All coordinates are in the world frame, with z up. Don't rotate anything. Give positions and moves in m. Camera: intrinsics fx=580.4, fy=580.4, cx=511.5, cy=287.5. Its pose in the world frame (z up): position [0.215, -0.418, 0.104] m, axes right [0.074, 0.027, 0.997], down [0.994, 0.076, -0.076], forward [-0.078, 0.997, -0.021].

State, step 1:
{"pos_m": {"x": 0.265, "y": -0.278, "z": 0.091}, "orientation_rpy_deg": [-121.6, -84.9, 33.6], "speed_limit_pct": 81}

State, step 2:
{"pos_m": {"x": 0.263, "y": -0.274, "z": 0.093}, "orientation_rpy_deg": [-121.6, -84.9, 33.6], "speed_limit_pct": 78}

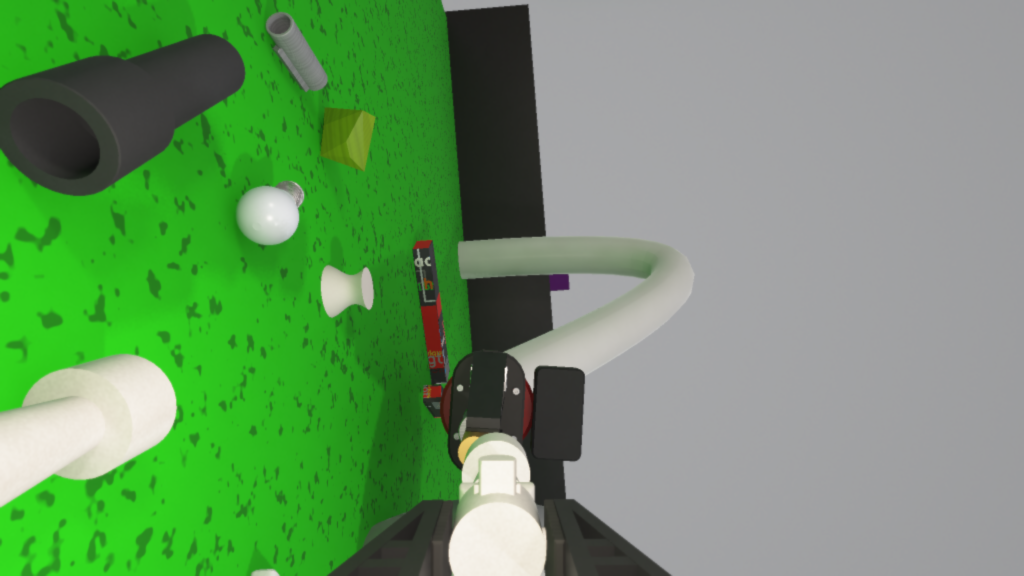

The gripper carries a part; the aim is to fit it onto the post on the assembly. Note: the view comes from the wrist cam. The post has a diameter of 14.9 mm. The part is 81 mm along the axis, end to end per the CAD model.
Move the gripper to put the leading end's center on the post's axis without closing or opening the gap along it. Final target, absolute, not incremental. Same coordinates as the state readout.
{"x": 0.271, "y": -0.275, "z": 0.081}

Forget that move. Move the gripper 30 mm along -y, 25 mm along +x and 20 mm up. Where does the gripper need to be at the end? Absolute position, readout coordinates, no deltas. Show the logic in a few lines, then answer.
Now at {"x": 0.263, "y": -0.274, "z": 0.093}
Move by {"x": 0.025, "y": -0.030, "z": 0.020}
x: 0.263 + 0.025 = 0.288
y: -0.274 - 0.030 = -0.304
z: 0.093 + 0.020 = 0.113
=> {"x": 0.288, "y": -0.304, "z": 0.113}

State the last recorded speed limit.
78%
